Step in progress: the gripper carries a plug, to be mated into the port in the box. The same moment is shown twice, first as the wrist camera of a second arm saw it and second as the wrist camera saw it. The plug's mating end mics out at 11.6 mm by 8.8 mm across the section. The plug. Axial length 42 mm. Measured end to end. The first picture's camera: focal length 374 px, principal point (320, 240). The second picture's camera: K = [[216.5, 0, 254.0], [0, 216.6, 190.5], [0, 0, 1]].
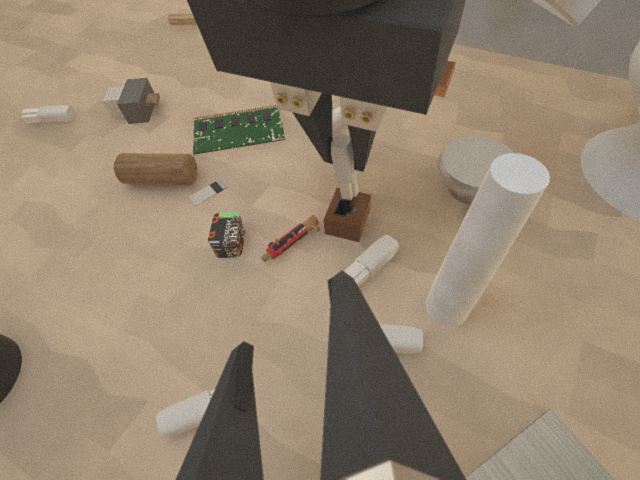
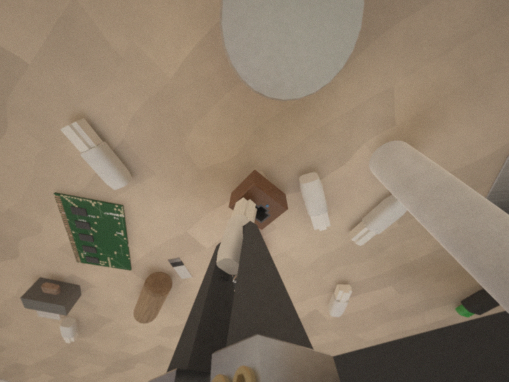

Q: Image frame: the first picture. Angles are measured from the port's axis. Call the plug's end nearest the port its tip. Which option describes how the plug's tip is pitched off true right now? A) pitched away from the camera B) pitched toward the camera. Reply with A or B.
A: B
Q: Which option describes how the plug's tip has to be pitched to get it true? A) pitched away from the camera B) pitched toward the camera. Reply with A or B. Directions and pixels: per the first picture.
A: A
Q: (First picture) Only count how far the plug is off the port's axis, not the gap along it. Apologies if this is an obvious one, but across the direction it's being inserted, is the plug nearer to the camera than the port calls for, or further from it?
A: further
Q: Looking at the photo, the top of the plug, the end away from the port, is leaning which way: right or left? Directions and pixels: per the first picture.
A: left
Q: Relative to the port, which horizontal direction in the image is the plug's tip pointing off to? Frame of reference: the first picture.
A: Right
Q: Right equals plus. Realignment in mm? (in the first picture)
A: -5 mm
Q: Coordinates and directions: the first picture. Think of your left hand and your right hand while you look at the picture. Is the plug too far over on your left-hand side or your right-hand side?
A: It's too far over on the right-hand side.
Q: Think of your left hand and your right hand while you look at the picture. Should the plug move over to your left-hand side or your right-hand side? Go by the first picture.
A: It should move over to the left-hand side.
